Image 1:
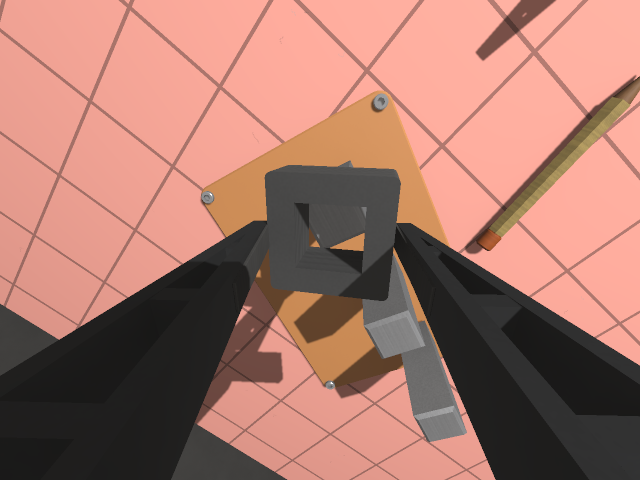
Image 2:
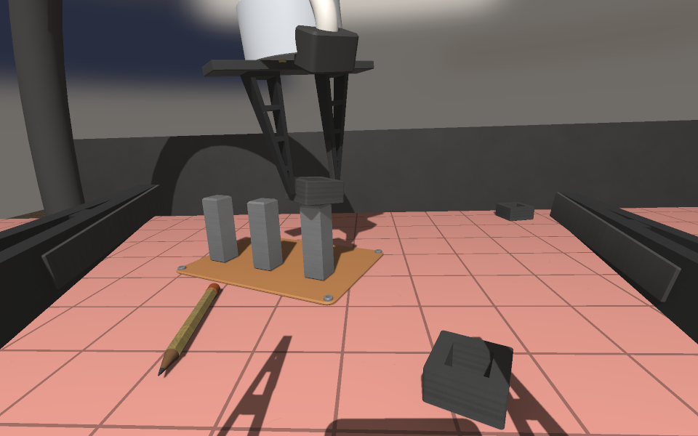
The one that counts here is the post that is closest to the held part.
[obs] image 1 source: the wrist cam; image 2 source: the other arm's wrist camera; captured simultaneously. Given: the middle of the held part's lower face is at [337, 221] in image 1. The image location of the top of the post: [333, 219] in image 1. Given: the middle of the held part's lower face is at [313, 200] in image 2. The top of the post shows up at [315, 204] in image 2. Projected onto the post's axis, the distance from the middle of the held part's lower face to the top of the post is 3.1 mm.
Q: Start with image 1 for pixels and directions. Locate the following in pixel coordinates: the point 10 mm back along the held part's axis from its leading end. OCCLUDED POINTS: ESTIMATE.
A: [332, 231]
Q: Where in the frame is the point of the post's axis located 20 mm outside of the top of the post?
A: [328, 242]
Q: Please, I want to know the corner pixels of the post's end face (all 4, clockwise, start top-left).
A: [302, 209], [344, 188], [364, 229], [323, 247]
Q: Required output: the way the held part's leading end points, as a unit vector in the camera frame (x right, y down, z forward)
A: [0.18, -0.36, 0.92]
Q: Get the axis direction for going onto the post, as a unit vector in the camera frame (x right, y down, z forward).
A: [0.10, -0.39, 0.92]
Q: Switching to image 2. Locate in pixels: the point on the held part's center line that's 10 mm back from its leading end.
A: [314, 188]
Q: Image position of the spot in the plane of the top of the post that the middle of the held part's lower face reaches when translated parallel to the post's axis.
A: [314, 204]
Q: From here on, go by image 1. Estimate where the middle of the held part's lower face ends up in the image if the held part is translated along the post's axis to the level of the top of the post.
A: [338, 218]
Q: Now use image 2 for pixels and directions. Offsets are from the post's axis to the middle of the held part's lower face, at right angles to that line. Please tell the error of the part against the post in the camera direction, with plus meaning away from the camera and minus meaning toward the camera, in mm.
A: -1 mm
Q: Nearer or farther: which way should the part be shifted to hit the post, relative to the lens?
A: Farther
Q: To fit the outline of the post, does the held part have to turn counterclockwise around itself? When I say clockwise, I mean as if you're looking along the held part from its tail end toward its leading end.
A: yes
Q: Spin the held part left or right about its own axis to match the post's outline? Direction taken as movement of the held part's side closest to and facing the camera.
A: right
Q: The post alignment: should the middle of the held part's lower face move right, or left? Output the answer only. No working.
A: right
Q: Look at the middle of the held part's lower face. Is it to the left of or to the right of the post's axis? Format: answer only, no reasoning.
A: left
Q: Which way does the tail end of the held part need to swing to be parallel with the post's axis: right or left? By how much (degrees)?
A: 5° left
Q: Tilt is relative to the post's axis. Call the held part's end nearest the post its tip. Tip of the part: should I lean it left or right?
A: Right.
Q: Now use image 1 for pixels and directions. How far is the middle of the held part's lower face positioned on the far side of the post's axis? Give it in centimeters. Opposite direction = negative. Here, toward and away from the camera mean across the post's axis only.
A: -0.1
